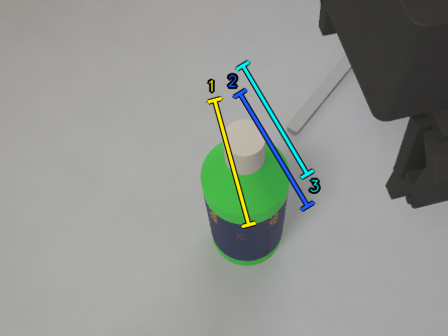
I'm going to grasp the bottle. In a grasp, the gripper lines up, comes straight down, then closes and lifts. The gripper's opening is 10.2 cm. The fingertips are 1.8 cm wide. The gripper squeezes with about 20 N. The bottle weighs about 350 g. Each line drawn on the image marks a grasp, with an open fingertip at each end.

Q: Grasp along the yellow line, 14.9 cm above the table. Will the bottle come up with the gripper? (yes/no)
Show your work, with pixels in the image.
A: Open fingertips: [214, 100] and [248, 224]
Way in: clear.
The fingers overlap it by 2.7 cm from their tips.
Width at the pads: 2.7 cm
Once gripped, the pads press on it about 5° from head-on.
Weight: about 350 g
Center of mass: [246, 202], 0.8 cm horizontally from the middle of where it's gripped
The pads can hold that.
Answer: yes
